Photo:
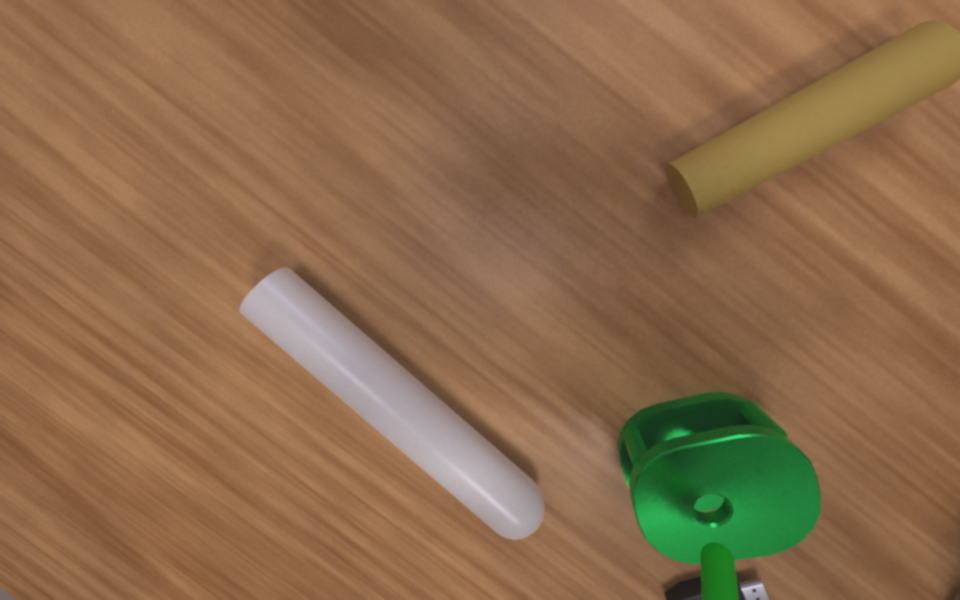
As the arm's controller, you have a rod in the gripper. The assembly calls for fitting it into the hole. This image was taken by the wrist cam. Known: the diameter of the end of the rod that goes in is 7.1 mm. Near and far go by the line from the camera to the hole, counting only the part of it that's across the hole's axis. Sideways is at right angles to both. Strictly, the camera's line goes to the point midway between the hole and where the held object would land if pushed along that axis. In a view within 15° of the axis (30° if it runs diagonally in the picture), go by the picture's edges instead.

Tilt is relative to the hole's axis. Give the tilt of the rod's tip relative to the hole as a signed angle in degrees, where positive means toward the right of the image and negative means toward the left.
+19°
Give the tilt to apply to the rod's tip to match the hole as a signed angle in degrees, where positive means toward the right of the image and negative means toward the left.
-19°
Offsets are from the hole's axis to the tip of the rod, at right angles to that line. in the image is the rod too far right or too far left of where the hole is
too far left
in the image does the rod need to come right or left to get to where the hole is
right
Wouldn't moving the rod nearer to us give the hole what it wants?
Yes
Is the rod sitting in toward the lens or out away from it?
out
